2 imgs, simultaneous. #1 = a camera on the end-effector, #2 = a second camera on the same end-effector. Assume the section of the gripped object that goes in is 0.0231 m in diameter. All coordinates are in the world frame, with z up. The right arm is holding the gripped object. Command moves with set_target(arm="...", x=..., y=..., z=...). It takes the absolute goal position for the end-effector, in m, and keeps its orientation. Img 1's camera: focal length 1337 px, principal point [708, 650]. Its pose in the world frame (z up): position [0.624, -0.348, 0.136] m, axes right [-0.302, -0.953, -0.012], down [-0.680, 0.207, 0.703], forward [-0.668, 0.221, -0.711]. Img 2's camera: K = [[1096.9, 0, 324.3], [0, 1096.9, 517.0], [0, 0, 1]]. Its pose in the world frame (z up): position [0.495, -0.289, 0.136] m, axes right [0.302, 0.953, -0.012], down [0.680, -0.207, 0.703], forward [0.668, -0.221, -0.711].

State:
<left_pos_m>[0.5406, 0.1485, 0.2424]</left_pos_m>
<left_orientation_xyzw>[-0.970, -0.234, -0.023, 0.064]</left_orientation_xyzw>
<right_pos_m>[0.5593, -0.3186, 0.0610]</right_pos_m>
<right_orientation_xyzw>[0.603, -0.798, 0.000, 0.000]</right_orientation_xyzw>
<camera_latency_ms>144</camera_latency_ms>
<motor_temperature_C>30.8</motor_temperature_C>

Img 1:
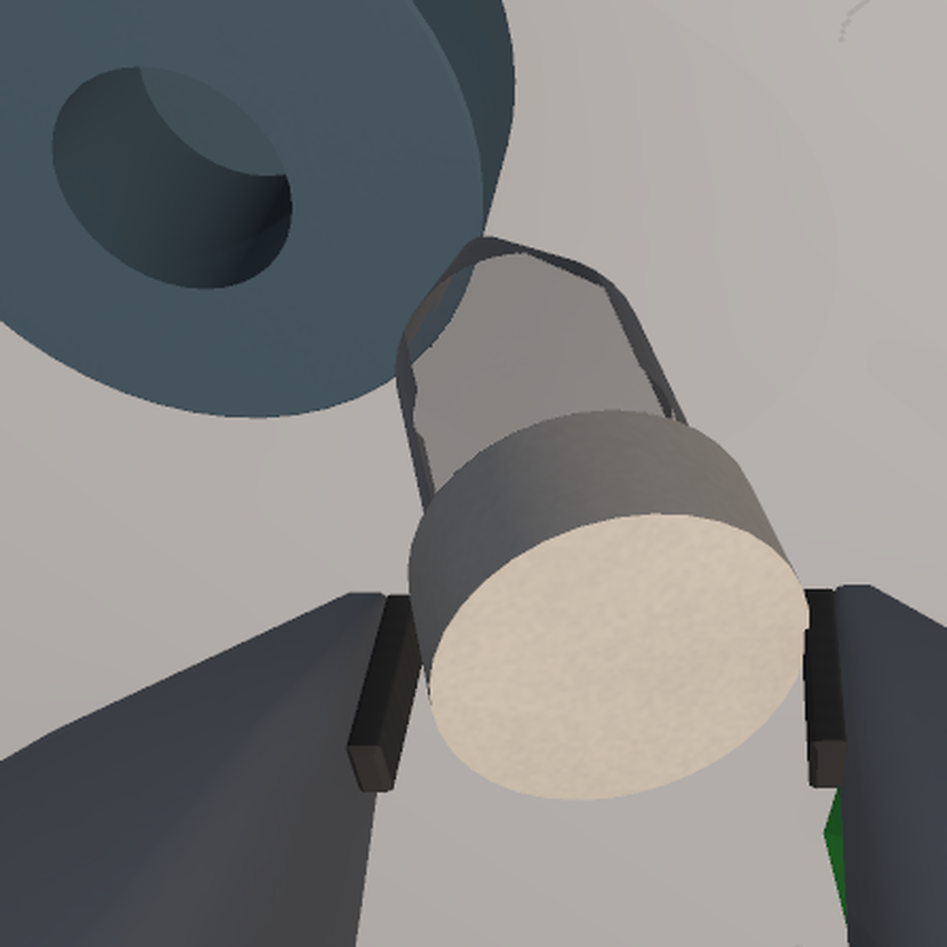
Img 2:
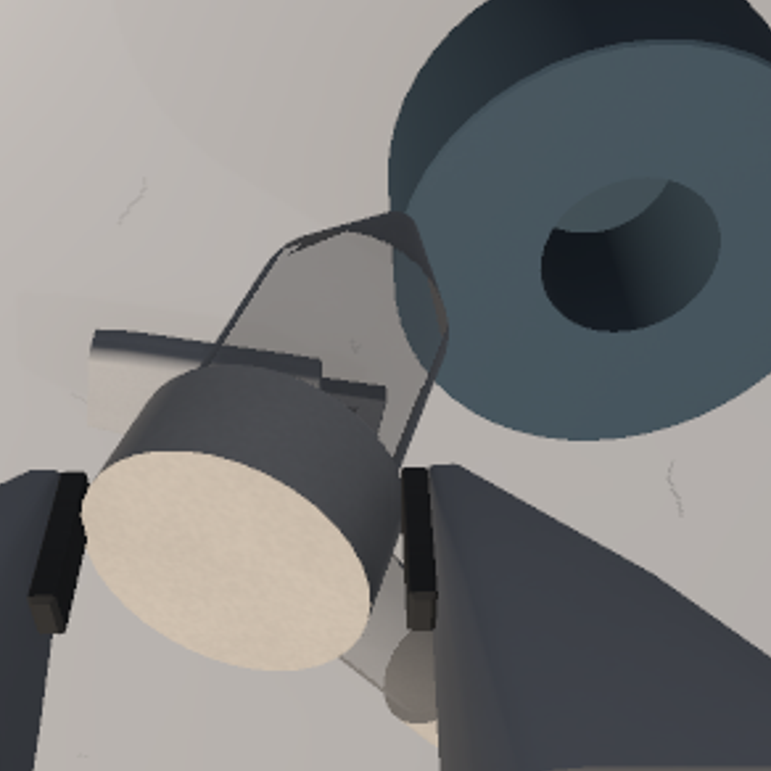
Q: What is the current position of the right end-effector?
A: [0.5593, -0.3186, 0.0610]
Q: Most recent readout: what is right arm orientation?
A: [0.603, -0.798, 0.000, 0.000]
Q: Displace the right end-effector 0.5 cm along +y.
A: set_target(arm="right", x=0.5593, y=-0.3136, z=0.0610)
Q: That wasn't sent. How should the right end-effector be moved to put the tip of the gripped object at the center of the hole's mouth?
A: set_target(arm="right", x=0.5748, y=-0.2903, z=0.0570)
